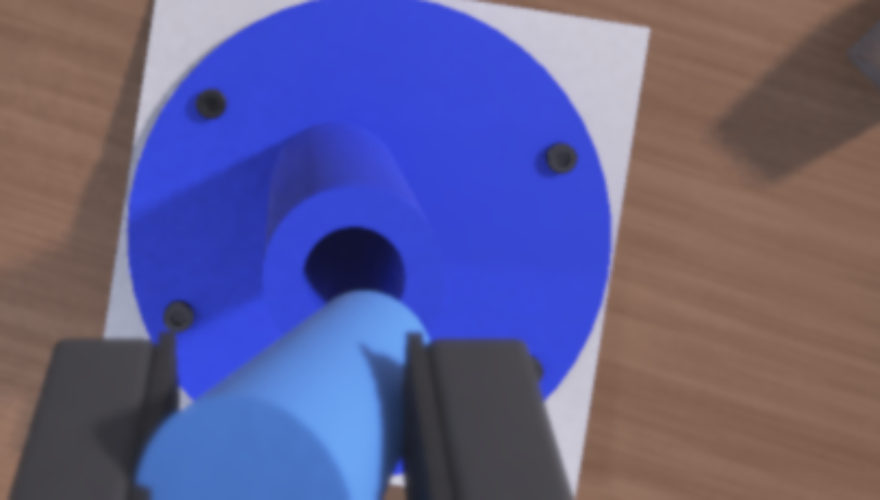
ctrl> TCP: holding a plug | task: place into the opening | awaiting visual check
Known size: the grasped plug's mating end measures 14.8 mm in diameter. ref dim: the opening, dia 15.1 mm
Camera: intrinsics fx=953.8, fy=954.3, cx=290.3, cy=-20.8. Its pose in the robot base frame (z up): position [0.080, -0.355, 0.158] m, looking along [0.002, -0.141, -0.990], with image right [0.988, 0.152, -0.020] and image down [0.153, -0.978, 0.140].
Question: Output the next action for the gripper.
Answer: Tilt the plug's tail end 16° right and 10° away from the camera, pivoting on its tip. Move the plug 4.1 mm away from the camera. Then guide it straight in.
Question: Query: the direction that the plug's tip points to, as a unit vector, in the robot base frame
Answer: [0.31, -0.19, -0.93]
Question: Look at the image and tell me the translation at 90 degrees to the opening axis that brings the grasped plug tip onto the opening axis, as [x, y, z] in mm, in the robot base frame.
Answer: [1.7, -3.7, 0.5]
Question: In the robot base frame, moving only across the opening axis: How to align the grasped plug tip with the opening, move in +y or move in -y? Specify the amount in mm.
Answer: -y, 3.7 mm
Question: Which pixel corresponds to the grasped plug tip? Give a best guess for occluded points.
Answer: (368, 359)
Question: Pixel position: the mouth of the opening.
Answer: (354, 277)
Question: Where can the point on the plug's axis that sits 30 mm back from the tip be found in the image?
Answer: (279, 469)
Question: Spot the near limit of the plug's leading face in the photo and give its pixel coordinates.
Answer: (357, 291)
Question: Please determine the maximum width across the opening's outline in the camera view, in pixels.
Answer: 104 px
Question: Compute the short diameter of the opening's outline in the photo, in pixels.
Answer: 102 px
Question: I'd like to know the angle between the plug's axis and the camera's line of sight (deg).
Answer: 20°
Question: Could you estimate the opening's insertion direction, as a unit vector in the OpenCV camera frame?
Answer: [0.00, -0.01, 1.00]
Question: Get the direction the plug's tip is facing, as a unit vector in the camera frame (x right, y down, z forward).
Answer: [0.30, 0.10, 0.95]
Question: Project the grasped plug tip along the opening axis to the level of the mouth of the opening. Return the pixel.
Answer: (346, 250)
